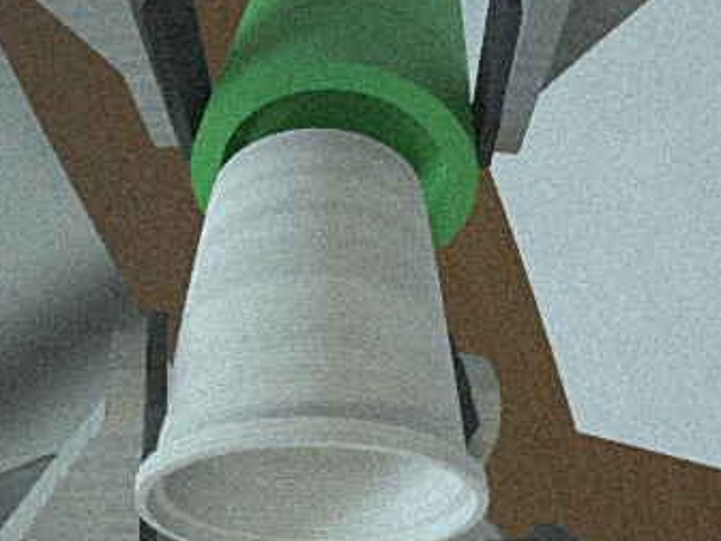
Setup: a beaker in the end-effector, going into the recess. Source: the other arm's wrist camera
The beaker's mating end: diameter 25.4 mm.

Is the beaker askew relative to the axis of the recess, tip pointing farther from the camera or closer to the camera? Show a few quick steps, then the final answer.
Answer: If it were straight, the beaker would be seen about 41° from end-on
It's seen about 47° from end-on
Its back end leans 47 - 41 = 6° farther from the camera, so its tip points closer to the camera
Final answer: closer

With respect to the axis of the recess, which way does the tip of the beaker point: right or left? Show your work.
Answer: Tip at [317, 206]
30 mm back along its center line: [312, 430]
If it were straight, that would be at [291, 413]
The difference has a component of 22.7 px right
At about 10.22 px/mm, that's 22.7 / 10.22 = 2.2 mm
Its back end leans asin(2.2 / 30) = 4° that way, so its tip points left
Final answer: left

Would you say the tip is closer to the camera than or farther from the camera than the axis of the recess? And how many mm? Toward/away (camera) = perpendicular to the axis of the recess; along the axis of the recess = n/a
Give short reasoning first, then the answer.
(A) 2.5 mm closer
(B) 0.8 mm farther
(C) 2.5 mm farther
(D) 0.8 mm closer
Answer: Tip at [317, 206], recess at [332, 183]
Gap along the axis ≈ 7.7 mm
Pushed straight in, it lands at [323, 167]
Its miss has a component of 15.0 px closer to the camera
Scale that way ≈ 5.94 px/mm
Offset = 15.0 / 5.94 = 2.5 mm
Final answer: A
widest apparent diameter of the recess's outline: 228 px
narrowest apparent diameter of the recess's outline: 172 px
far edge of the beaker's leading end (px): [309, 269]
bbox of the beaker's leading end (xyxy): [211, 128, 423, 269]
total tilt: 7°
